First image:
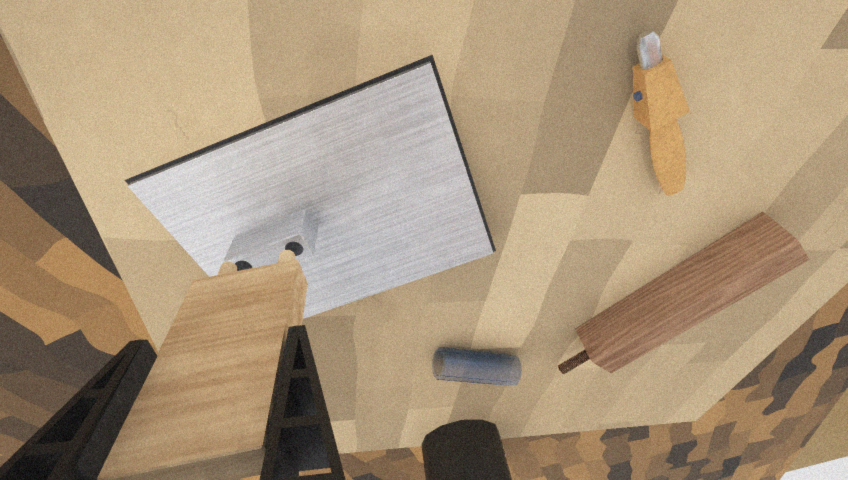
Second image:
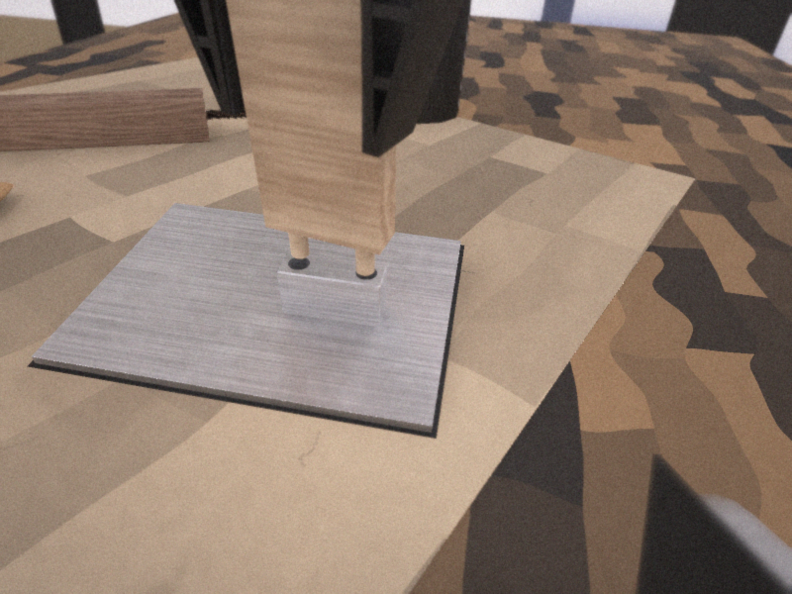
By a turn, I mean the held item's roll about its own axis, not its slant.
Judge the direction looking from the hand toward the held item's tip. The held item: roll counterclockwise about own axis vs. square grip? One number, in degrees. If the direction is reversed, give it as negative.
8

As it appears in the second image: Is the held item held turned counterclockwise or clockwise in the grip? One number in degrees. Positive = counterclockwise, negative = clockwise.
8

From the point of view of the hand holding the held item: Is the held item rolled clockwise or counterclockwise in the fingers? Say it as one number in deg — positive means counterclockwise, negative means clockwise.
8

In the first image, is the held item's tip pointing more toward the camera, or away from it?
away
